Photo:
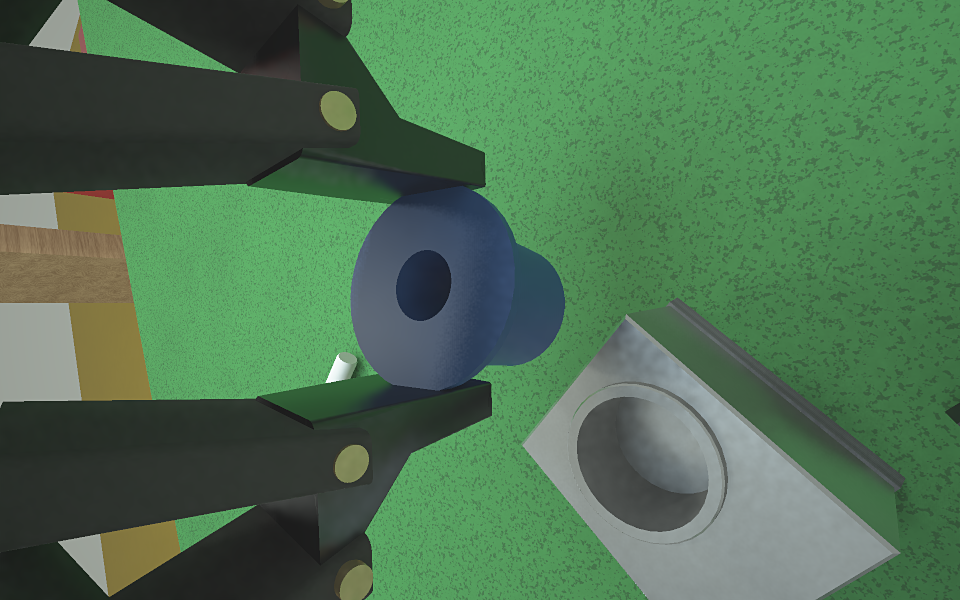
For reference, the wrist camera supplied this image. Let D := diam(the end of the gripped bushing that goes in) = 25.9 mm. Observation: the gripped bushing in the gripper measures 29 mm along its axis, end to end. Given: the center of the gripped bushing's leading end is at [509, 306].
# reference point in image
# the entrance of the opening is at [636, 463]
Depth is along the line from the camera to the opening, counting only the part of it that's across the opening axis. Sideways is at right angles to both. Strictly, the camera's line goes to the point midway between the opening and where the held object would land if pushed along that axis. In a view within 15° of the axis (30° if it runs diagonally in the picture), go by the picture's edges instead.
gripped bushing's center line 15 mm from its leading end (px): [470, 296]
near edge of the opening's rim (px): [700, 448]
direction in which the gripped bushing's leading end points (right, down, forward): [0.55, 0.13, 0.83]
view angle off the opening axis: 30 degrees
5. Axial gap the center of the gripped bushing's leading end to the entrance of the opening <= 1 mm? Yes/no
no
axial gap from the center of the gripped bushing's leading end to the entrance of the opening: 14.1 mm
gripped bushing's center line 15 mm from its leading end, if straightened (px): [463, 310]
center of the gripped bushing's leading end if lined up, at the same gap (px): [607, 487]
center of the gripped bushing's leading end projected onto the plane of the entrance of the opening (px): [544, 302]
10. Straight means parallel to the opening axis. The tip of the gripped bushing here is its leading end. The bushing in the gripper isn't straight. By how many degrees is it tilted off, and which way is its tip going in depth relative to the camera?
11°, tip away from the camera
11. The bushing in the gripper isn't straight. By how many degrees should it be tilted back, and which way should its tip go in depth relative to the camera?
11°, tip toward the camera
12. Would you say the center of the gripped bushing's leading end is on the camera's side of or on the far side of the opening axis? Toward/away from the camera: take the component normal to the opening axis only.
far side
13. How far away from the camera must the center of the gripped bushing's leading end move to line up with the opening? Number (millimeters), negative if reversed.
-5.6
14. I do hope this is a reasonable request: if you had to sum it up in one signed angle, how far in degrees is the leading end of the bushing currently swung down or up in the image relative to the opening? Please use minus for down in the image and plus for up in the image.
-7°
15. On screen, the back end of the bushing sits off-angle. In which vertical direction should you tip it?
Down
